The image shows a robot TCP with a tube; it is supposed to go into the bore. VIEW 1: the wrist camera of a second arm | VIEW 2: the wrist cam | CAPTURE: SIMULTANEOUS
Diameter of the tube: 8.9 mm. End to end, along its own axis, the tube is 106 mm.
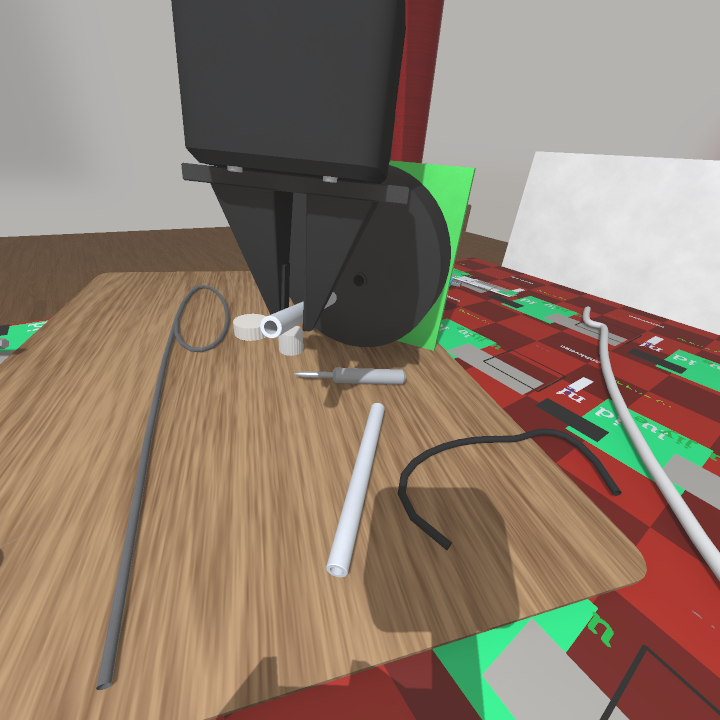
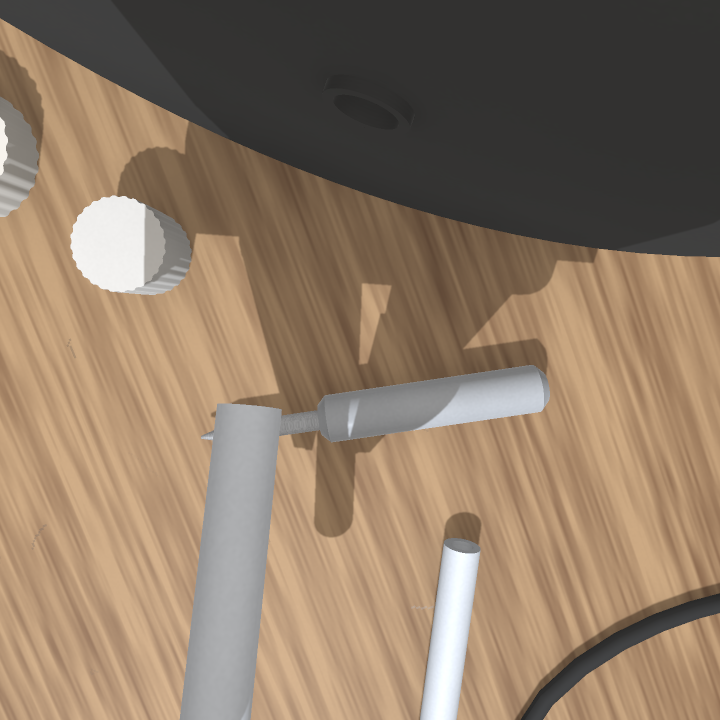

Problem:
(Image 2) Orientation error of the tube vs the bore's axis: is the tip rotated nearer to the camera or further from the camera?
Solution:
further

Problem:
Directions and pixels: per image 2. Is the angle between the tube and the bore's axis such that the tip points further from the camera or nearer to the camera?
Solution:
further

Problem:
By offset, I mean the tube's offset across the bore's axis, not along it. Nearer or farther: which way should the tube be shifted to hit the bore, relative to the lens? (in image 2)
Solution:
Nearer

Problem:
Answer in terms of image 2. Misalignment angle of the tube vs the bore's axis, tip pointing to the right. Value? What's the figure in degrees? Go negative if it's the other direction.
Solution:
-13

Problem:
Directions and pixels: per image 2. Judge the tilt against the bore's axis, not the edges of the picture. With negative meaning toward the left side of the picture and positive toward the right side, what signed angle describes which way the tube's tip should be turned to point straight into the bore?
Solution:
+13°
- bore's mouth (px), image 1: (358, 280)
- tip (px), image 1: (330, 297)
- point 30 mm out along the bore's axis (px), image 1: (341, 291)
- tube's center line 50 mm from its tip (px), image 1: (310, 307)
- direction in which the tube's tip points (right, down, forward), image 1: [0.15, -0.30, 0.94]
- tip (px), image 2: (249, 407)
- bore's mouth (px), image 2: (366, 112)
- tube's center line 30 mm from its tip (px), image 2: (224, 635)
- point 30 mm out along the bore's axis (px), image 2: (291, 327)
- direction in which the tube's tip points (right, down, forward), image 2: [0.08, -0.98, 0.16]
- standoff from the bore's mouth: 42 mm
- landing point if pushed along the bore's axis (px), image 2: (352, 110)
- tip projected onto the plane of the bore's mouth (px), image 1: (356, 281)

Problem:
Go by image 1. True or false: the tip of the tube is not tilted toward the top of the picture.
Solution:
True
